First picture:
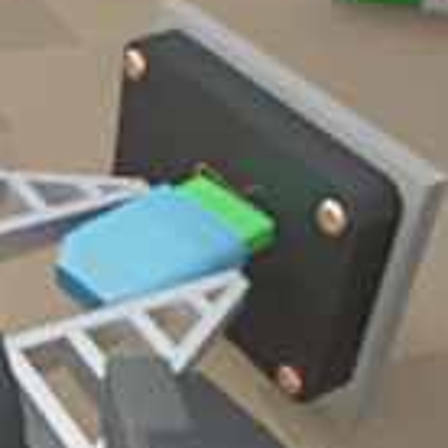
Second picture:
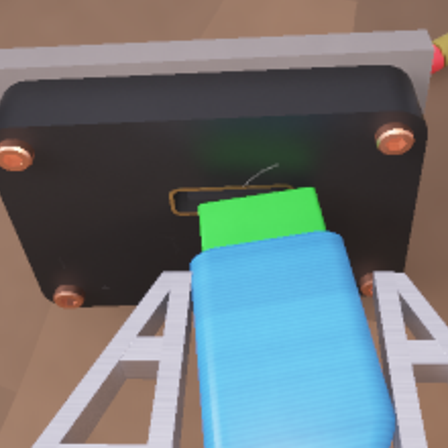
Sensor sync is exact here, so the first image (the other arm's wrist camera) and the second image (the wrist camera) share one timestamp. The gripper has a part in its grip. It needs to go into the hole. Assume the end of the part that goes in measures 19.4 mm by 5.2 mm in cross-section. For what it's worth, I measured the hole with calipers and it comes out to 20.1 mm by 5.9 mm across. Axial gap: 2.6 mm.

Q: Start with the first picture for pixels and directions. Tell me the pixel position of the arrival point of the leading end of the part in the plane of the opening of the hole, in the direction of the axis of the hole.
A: (245, 204)
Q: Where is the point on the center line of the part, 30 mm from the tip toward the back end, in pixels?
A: (121, 271)
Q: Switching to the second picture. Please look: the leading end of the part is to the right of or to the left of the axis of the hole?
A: right
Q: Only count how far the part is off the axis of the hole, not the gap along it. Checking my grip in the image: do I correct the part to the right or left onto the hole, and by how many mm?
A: Left, 4 mm
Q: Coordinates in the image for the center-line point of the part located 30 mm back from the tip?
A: (295, 410)
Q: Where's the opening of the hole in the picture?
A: (232, 200)
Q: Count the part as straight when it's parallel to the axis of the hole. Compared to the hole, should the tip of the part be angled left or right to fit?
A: Right.
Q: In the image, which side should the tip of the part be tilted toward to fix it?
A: Right
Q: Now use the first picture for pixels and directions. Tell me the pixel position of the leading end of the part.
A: (235, 208)
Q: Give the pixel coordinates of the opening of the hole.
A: (229, 202)
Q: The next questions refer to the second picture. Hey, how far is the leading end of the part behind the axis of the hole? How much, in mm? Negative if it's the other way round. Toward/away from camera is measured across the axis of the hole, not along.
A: -3
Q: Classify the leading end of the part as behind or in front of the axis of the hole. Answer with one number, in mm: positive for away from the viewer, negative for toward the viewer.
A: -3
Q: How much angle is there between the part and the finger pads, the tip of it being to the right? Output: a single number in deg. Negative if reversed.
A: -10.1
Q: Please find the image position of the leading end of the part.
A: (257, 203)
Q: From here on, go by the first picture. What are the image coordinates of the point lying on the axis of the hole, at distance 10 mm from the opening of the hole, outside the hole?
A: (189, 217)
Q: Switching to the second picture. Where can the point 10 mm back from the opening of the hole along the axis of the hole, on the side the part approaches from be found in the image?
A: (232, 254)
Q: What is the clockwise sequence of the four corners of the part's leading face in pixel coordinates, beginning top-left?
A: (197, 203), (314, 185), (313, 203), (200, 221)
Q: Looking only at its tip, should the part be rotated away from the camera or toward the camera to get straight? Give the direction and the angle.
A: Away from the camera, 1.5°
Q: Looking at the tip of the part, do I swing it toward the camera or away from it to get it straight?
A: Away
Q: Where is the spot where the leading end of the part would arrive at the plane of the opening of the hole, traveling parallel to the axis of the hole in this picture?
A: (256, 190)
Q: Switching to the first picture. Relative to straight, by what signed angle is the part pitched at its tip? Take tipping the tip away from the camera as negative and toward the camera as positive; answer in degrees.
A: -3.9°
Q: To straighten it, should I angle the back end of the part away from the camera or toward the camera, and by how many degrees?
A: Away from the camera, 3.9 degrees
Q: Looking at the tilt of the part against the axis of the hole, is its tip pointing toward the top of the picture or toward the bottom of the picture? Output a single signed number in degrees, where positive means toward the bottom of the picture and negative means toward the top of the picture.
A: -6.7
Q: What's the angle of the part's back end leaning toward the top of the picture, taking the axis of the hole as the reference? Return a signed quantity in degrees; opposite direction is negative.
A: -6.7
